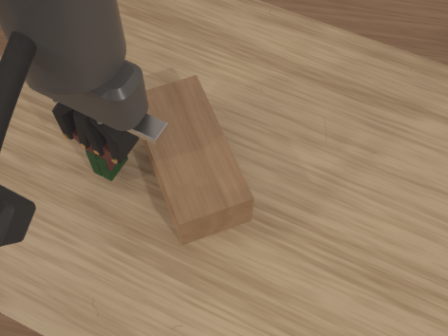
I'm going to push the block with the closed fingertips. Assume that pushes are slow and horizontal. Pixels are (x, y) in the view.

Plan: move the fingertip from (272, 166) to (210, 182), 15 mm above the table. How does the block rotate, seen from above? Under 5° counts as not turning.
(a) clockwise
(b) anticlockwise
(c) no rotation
a
